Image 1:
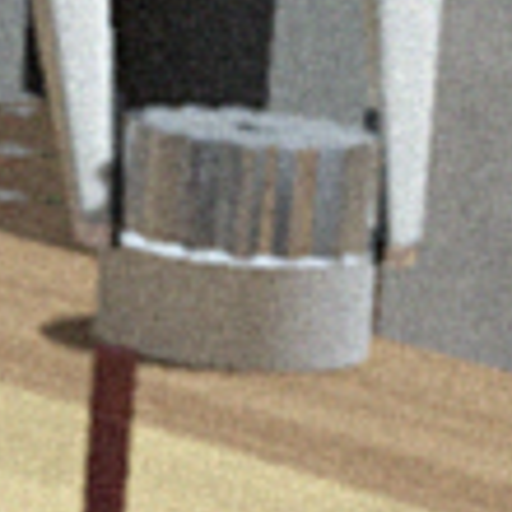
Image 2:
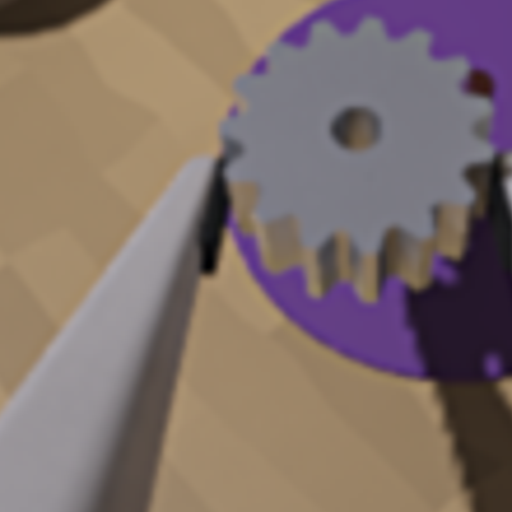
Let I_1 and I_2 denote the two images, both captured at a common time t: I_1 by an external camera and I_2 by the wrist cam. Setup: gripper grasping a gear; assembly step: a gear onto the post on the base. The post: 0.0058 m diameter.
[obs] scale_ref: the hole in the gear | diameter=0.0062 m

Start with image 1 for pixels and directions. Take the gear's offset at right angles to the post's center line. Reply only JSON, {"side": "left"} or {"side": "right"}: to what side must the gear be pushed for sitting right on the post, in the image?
{"side": "left"}
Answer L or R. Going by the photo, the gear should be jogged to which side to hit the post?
L
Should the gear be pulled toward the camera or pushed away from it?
pulled
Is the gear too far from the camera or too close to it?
Too far from the camera, by 24.2 mm.
